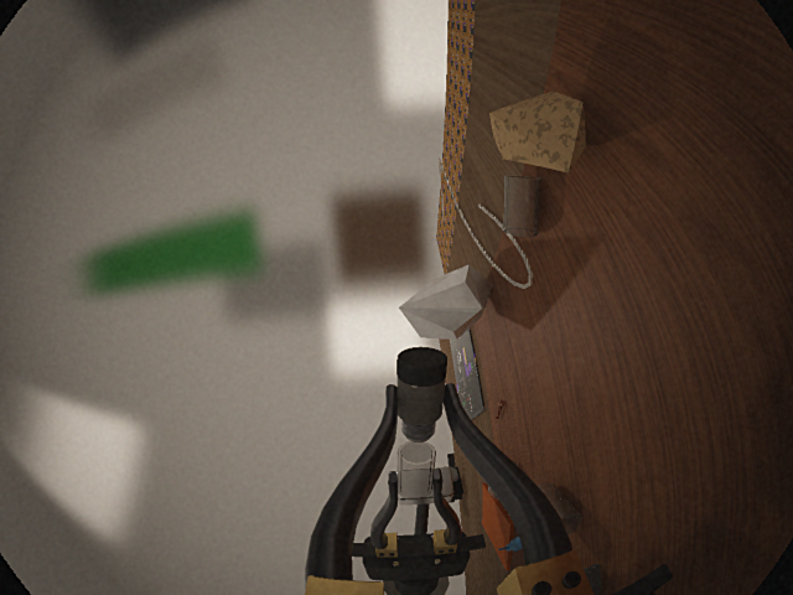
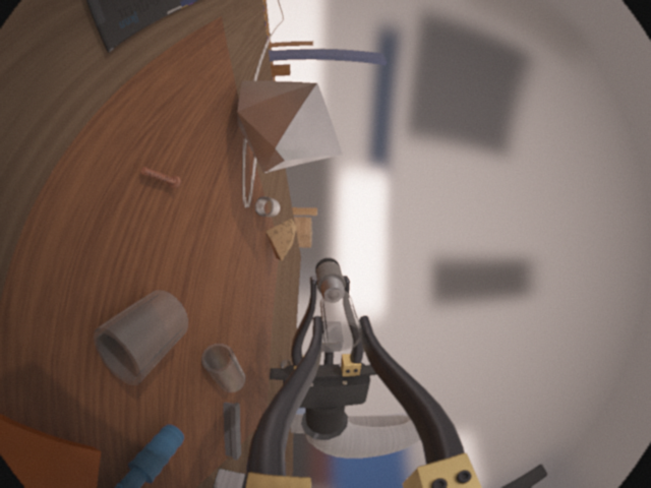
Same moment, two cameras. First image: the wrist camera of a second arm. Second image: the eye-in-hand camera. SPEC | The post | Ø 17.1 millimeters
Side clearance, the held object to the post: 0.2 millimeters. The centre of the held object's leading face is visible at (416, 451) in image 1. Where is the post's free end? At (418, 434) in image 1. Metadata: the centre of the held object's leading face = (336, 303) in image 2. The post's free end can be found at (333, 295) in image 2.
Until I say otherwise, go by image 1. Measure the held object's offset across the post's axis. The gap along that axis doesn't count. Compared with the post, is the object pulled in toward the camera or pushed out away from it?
Pushed out
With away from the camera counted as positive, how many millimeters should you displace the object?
-5 mm
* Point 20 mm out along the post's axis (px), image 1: (416, 460)
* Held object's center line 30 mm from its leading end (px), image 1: (414, 485)
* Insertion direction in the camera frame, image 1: [0.00, -0.97, -0.23]
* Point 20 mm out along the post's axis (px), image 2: (337, 311)
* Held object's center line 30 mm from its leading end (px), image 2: (342, 333)
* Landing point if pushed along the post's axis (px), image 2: (333, 289)
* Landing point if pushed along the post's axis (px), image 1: (418, 428)
